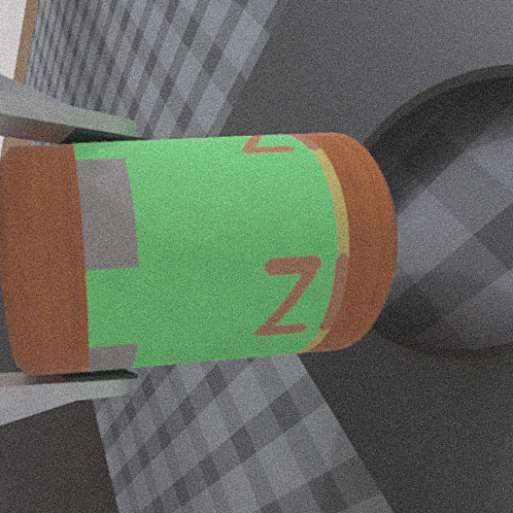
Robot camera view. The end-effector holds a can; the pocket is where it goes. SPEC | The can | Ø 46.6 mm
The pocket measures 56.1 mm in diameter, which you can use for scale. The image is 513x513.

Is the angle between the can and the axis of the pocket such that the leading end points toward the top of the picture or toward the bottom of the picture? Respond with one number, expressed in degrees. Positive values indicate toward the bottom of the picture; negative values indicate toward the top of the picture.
-9
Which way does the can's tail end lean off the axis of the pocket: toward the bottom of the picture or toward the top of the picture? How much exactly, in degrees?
9 degrees down
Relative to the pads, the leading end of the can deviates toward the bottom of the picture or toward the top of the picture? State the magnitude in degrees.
6 degrees up
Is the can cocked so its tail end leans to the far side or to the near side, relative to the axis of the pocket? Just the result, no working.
Far side
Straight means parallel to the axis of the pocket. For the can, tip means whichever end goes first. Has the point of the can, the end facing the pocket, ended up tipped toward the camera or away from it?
Toward the camera
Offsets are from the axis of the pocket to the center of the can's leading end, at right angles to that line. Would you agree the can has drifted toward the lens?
No
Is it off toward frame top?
No
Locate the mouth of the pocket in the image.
(446, 218)
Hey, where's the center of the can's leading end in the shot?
(327, 244)
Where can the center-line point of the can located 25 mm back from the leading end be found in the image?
(218, 251)
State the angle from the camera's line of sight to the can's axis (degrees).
59
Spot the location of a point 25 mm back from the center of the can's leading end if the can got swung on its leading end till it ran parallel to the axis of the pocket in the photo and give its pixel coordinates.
(235, 236)
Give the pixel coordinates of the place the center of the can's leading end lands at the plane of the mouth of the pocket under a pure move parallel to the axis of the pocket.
(392, 249)
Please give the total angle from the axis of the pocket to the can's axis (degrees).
18
